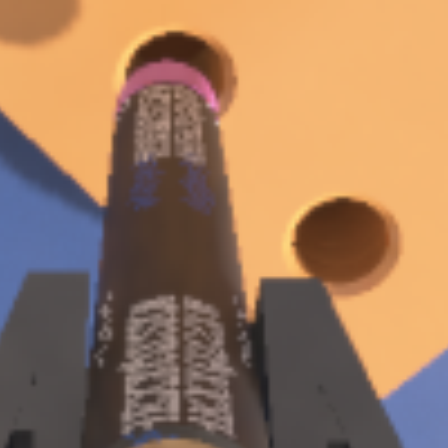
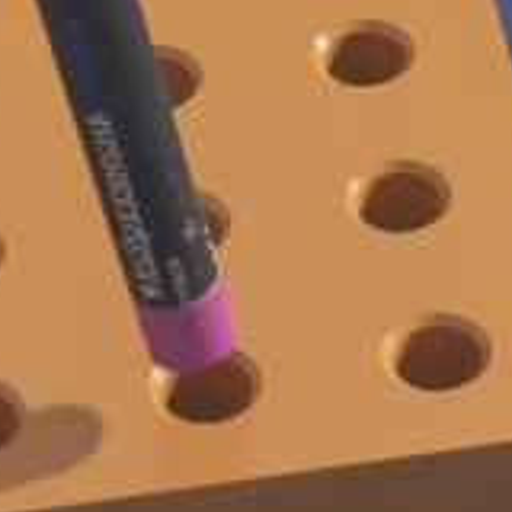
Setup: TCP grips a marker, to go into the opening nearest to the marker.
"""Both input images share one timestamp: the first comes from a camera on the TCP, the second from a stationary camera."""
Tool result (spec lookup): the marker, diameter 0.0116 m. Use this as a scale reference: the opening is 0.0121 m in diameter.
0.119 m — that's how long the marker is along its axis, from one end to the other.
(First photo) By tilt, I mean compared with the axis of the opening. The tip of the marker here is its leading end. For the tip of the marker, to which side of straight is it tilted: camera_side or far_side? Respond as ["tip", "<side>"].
["tip", "far_side"]

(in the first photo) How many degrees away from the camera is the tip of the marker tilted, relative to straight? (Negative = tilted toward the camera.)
9°

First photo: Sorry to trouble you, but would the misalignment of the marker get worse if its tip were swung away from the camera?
Yes

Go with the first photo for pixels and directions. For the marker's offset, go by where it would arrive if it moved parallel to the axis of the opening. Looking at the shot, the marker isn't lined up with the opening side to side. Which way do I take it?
Right

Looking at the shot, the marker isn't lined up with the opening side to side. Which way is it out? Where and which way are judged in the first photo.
Left
